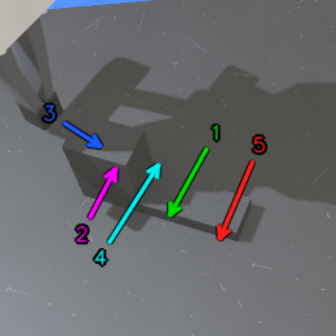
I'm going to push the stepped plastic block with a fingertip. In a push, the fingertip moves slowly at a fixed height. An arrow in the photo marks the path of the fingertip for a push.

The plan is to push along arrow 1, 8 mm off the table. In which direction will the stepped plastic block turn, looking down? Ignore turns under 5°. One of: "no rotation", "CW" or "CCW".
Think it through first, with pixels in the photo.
The push goes from [206, 149] to [170, 214].
In the photo, it goes mostly down.
The center of mass is at [133, 174]. Projected to the push's height, it's at [137, 186].
The push's line passes right of the center of mass.
Pushing down, right of the center of mass, turns it clockwise.
Answer: CW
